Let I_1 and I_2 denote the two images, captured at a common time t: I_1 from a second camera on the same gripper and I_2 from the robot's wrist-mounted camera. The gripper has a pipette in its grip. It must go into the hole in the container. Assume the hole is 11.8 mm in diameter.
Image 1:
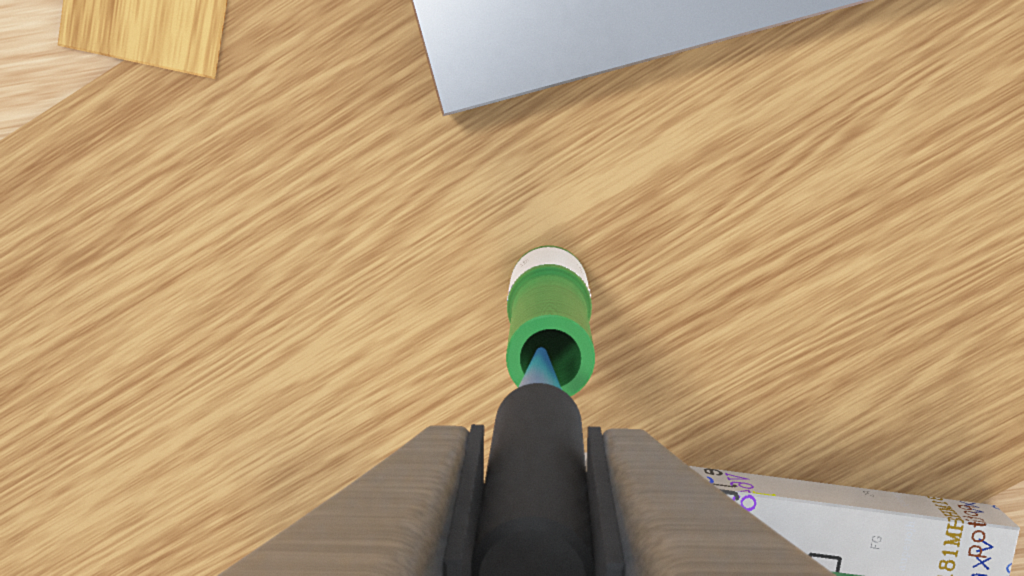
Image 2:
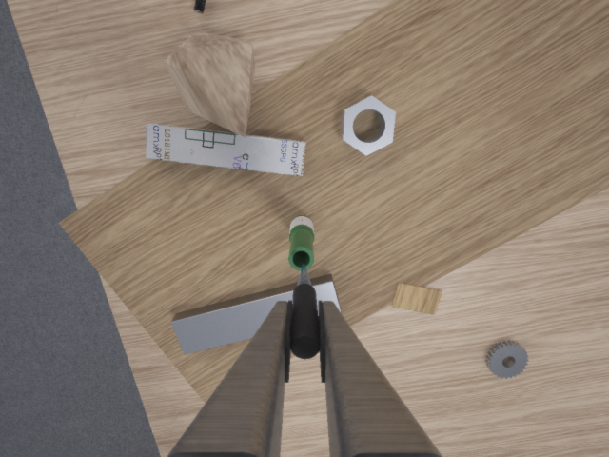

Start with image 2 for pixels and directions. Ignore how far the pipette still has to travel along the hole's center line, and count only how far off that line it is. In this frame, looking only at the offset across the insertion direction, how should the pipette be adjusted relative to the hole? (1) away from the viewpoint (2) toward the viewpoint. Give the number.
2

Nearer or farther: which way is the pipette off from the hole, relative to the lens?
Farther

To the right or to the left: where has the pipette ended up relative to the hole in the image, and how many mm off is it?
To the right, 2 mm
